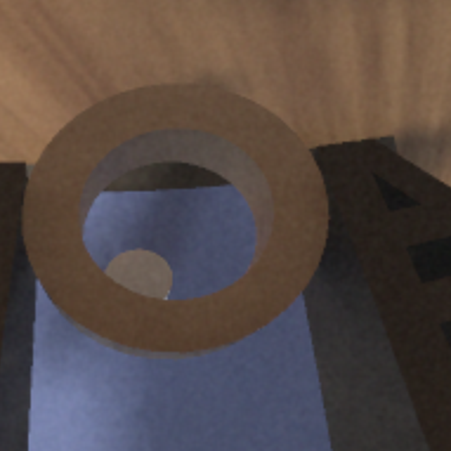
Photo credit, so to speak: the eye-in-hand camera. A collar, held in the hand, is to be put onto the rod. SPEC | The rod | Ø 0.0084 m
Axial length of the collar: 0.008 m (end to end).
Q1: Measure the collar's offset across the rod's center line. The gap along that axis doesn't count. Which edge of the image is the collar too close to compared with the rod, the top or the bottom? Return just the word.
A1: bottom

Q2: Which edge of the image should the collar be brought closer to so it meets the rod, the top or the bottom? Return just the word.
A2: top

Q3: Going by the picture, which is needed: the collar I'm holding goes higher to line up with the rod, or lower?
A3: higher

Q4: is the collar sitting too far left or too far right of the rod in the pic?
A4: too far right
